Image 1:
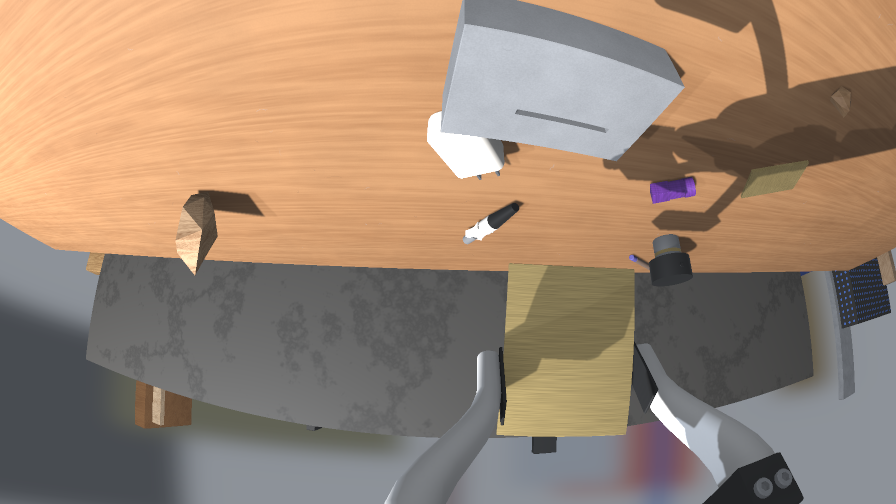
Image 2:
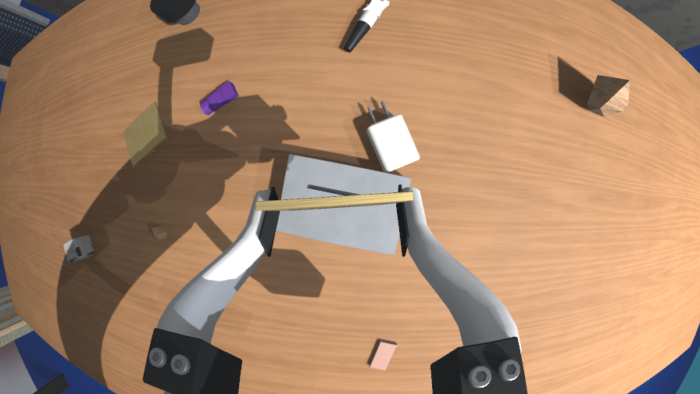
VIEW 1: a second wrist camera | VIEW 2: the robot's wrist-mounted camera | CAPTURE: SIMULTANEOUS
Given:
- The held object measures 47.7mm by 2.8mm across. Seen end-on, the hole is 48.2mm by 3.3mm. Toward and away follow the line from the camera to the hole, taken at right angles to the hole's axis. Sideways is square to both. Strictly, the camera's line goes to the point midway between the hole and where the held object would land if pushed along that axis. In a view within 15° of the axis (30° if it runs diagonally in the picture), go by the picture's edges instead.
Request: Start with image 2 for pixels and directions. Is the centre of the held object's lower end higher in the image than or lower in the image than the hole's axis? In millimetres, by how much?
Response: lower, 3 mm

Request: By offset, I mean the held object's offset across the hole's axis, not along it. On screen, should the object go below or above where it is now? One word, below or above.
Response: above

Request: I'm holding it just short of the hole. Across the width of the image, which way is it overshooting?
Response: To the right.

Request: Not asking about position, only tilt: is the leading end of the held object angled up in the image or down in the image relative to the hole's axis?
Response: down

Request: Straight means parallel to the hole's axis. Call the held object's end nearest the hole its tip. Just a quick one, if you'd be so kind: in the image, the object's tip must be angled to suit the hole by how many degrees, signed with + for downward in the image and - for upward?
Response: -7°

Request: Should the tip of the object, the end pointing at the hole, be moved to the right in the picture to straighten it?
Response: Yes

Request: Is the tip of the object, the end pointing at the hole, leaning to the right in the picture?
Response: No

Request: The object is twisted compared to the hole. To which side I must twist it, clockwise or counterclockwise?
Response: Clockwise

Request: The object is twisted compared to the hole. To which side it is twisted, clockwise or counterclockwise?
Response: Counterclockwise

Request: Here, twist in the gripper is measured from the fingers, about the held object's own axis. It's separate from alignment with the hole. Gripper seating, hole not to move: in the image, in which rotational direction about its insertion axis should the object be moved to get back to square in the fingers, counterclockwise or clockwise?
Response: Clockwise

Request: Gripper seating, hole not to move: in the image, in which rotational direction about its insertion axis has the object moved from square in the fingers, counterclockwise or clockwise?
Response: Counterclockwise
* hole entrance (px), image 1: (564,121)
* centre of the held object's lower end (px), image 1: (573,266)
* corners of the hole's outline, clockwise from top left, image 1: (517,109), (609,129), (606,133), (514,113)
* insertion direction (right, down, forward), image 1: [0.02, -0.94, 0.35]
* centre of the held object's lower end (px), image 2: (337,205)
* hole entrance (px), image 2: (336,192)
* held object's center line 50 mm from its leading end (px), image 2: (335,202)
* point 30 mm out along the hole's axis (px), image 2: (333,194)
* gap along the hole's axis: 72 mm
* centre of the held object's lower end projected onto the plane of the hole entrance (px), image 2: (345,195)
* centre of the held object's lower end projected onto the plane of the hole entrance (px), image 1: (552,115)
